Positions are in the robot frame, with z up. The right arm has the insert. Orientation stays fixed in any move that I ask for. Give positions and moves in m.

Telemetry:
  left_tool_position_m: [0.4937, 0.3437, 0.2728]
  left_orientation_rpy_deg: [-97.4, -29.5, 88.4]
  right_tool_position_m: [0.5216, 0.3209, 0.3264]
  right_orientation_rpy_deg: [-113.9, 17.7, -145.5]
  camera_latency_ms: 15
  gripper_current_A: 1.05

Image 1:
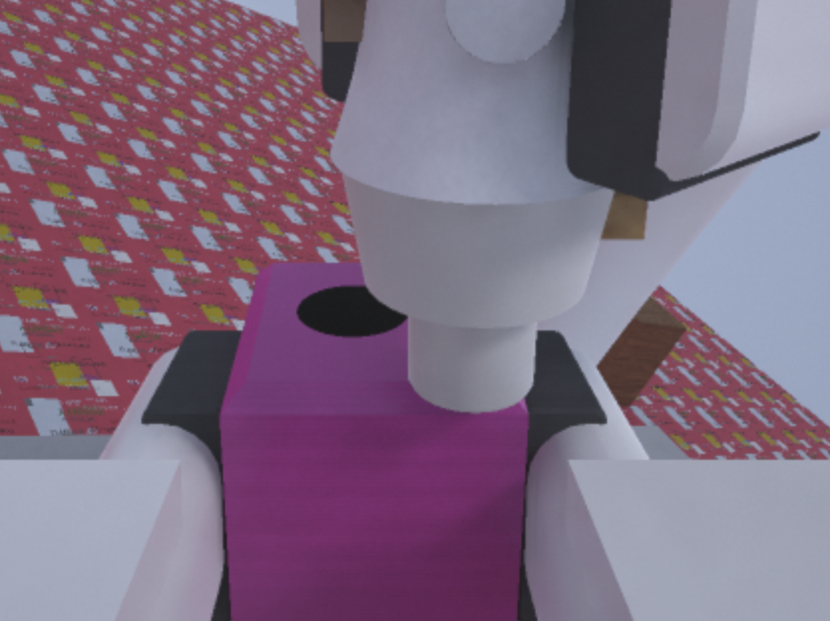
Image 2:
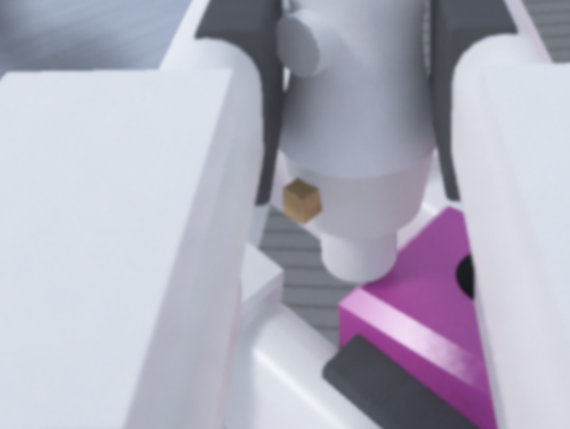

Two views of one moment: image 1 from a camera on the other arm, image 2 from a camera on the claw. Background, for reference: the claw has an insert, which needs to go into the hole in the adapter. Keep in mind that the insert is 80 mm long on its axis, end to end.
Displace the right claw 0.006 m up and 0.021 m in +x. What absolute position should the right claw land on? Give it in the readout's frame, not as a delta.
[0.5426, 0.3209, 0.3324]

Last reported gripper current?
1.05 A
